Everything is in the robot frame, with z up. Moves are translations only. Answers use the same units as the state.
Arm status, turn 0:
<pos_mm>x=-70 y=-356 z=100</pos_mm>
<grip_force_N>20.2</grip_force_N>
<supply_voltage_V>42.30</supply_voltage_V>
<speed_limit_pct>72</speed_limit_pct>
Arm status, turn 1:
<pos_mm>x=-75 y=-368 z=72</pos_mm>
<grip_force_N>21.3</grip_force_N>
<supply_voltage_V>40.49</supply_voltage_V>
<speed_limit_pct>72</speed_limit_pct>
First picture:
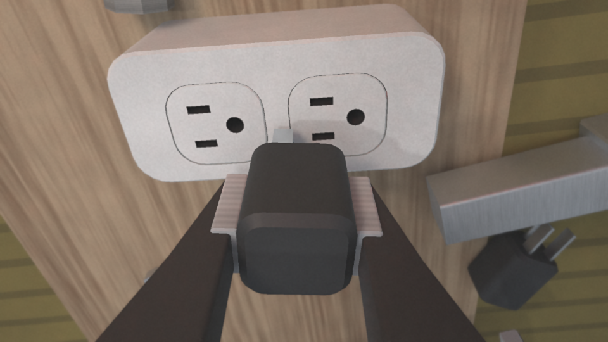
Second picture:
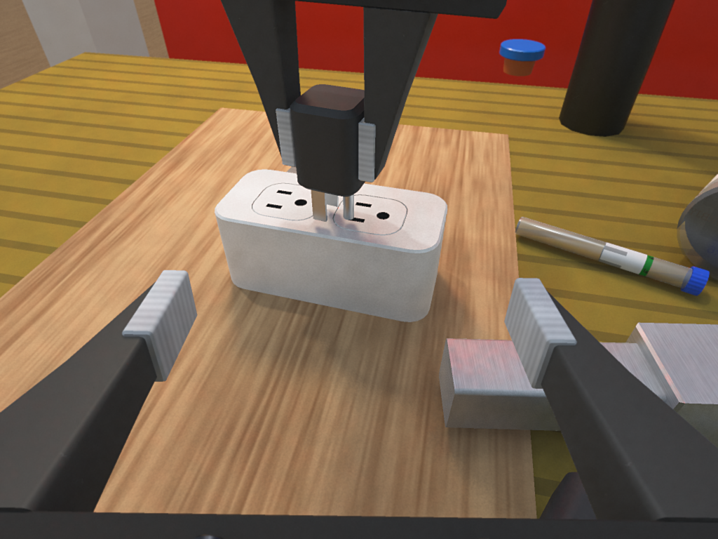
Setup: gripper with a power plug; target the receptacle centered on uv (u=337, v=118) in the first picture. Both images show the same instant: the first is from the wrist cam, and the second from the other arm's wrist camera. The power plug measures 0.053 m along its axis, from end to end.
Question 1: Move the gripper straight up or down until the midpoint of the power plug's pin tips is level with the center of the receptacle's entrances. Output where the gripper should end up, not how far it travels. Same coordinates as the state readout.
x=-75 y=-368 z=70
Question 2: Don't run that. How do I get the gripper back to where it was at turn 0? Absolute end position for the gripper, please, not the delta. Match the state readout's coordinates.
x=-70 y=-356 z=100
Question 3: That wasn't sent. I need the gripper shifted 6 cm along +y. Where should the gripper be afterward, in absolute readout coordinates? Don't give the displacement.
x=-75 y=-308 z=72
